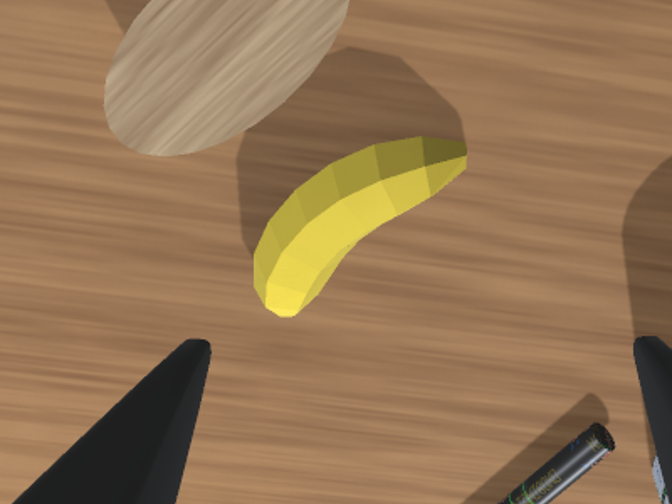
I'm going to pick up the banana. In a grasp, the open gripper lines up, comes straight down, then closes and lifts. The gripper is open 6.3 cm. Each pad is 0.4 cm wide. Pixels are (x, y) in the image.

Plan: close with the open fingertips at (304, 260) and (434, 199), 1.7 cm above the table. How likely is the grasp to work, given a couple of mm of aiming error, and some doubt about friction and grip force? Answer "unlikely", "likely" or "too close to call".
unlikely
